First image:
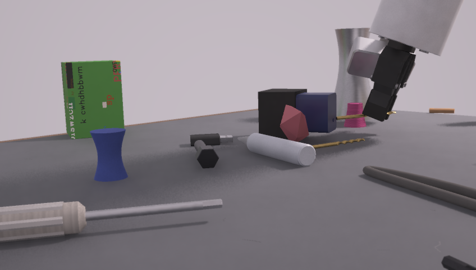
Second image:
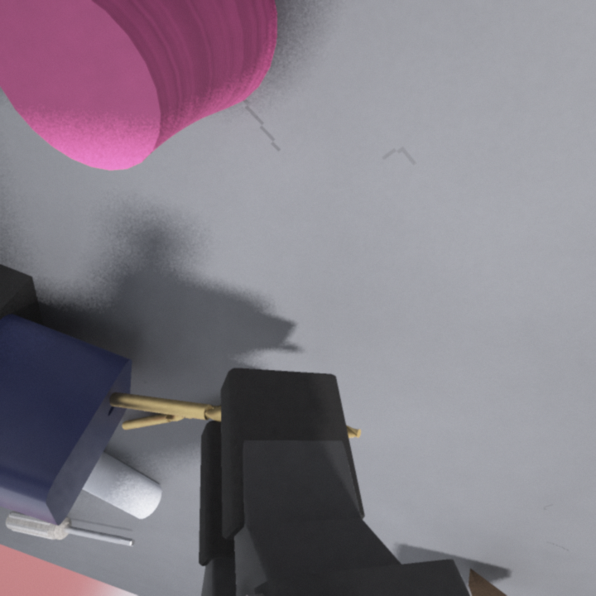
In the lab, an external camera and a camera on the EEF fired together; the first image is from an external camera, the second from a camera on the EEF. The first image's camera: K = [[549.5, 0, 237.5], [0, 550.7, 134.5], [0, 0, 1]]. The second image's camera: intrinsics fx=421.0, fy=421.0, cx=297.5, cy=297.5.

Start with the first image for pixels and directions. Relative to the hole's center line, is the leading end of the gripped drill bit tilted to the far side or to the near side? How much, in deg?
near side, 33°
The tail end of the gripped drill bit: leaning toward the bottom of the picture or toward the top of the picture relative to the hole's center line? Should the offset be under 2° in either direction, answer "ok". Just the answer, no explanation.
up
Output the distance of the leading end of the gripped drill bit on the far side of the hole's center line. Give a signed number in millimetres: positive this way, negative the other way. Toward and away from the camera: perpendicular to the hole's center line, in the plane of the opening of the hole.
8.1
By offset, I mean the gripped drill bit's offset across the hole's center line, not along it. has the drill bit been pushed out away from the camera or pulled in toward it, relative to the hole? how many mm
pushed out away from the camera, 8.1 mm
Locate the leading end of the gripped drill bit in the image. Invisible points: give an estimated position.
[336, 118]
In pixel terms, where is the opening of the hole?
[333, 120]
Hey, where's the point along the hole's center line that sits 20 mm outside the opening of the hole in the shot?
[354, 120]
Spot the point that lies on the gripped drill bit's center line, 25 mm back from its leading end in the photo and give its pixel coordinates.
[361, 115]
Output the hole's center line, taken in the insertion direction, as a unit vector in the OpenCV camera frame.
[-0.91, -0.04, 0.41]
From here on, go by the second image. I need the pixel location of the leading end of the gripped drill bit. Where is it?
[113, 398]
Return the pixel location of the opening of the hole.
[111, 408]
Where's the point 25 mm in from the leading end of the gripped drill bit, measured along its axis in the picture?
[203, 411]
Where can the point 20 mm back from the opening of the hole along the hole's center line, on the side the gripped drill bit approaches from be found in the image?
[187, 436]
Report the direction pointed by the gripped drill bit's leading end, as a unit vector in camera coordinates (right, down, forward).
[-0.93, -0.02, 0.36]
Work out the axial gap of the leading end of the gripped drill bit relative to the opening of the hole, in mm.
0.9 mm
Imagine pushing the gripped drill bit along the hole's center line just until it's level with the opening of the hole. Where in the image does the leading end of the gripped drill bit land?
[110, 397]
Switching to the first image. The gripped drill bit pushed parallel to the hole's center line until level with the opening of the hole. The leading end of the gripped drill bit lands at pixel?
[335, 118]
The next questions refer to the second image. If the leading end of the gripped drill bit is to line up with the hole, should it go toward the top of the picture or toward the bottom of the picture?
down
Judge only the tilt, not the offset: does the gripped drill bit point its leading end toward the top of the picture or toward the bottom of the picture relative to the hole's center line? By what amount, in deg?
down, 9°
